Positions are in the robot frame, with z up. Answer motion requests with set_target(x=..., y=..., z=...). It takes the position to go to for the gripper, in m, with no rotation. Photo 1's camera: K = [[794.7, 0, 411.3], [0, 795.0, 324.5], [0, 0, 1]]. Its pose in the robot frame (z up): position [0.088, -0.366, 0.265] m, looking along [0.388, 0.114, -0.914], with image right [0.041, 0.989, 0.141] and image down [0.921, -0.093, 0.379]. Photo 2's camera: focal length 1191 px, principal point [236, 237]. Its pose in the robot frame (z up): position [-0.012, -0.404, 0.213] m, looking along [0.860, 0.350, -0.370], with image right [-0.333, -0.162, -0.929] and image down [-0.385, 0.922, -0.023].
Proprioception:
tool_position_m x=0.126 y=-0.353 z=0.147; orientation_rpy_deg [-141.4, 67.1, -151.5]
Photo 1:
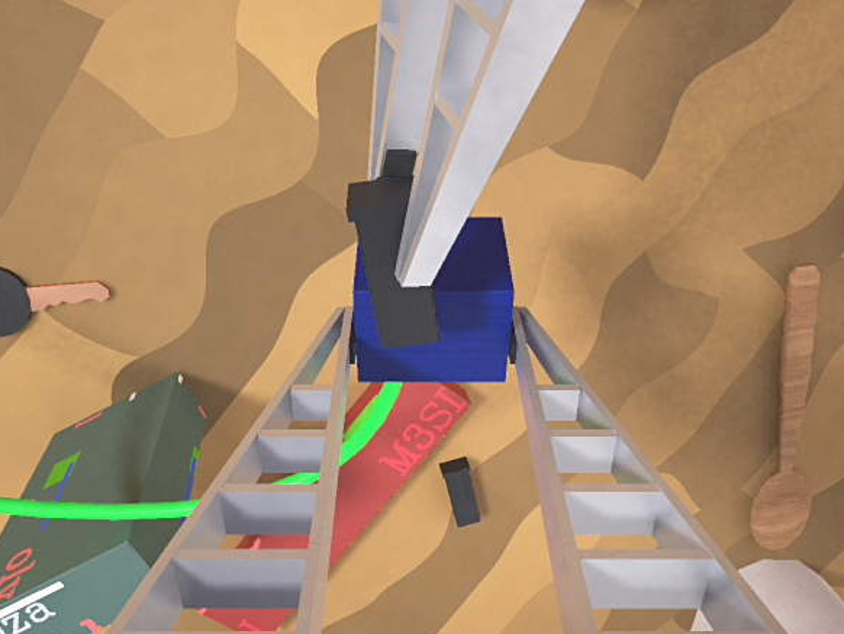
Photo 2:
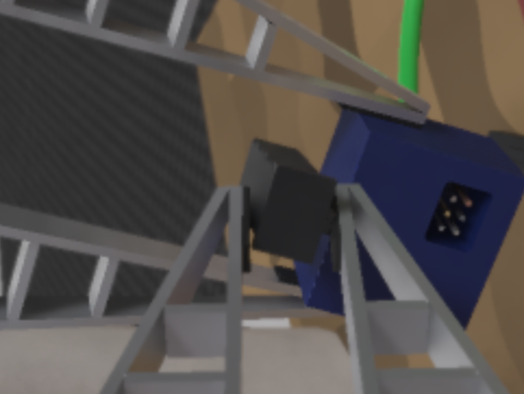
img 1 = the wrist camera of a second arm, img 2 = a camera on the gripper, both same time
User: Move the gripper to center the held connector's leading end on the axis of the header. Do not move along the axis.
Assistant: set_target(x=0.118, y=-0.350, z=0.118)

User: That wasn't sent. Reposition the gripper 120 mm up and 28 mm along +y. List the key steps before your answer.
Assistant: Now at x=0.126 y=-0.353 z=0.147
Move by x=0.000 y=0.028 z=0.120
x: 0.126 + 0.000 = 0.126
y: -0.353 + 0.028 = -0.325
z: 0.147 + 0.120 = 0.267
Answer: set_target(x=0.126, y=-0.325, z=0.267)

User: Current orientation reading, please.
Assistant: [-141.4, 67.1, -151.5]
